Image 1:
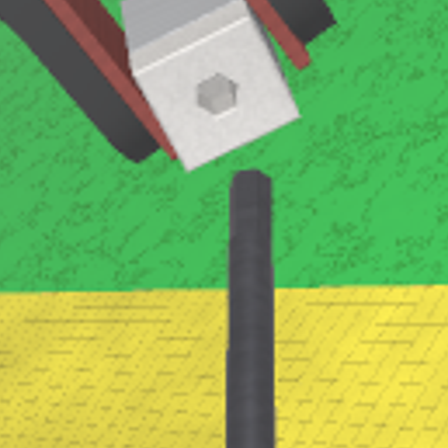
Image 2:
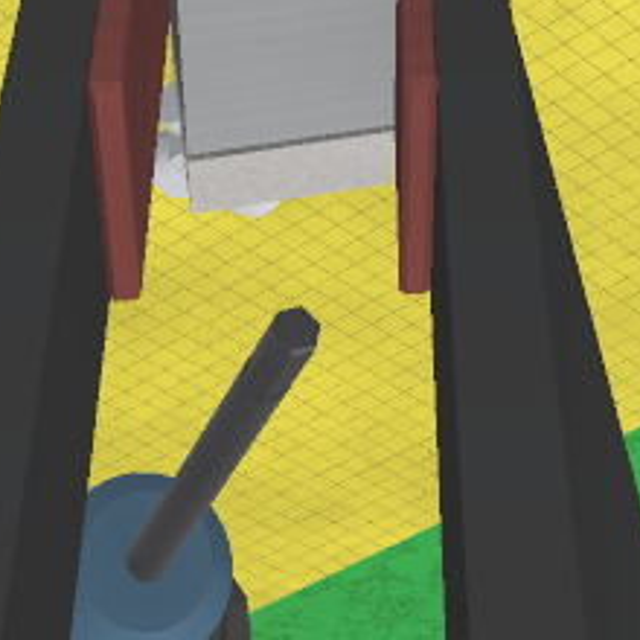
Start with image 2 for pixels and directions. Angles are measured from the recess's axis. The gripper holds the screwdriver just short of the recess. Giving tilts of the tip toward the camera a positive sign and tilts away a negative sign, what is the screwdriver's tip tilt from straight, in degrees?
+12°

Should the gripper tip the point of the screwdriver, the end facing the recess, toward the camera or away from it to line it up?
Away from it

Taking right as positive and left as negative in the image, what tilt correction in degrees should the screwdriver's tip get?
-15°

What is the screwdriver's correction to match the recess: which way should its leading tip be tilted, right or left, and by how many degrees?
Left, 15 degrees

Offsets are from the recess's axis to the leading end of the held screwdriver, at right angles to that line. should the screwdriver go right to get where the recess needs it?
no
